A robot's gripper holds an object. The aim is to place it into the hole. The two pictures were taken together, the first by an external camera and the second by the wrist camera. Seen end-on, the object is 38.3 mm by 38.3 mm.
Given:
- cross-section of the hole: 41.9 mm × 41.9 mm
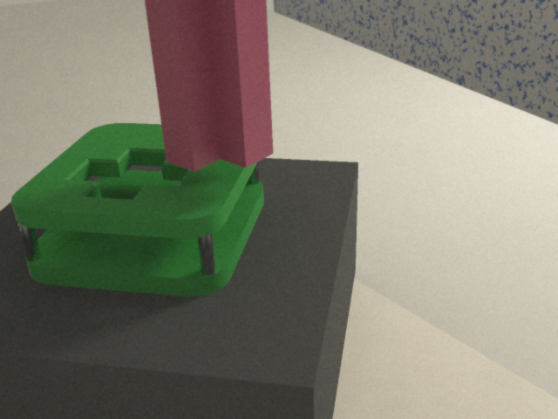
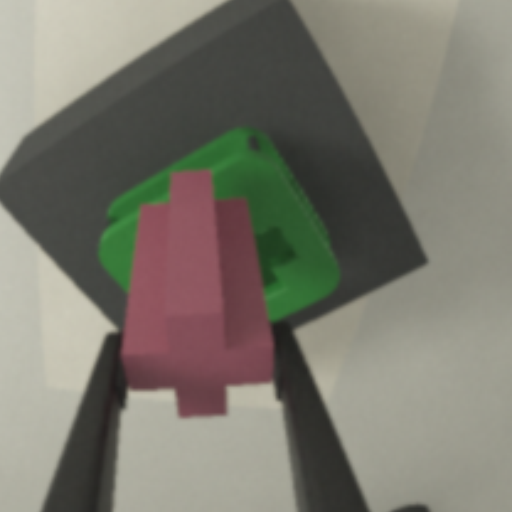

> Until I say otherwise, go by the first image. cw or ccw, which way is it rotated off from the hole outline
cw
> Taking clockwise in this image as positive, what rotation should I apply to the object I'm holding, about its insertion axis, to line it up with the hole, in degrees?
-29°
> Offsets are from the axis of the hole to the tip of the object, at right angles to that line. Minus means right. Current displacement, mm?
-33.1 mm
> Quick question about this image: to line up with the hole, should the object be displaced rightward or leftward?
It should be displaced leftward.
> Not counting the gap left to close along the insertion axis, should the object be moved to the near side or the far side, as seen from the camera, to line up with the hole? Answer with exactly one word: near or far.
far
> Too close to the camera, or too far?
Too close.
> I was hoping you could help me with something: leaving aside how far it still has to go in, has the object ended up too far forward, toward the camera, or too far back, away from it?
forward
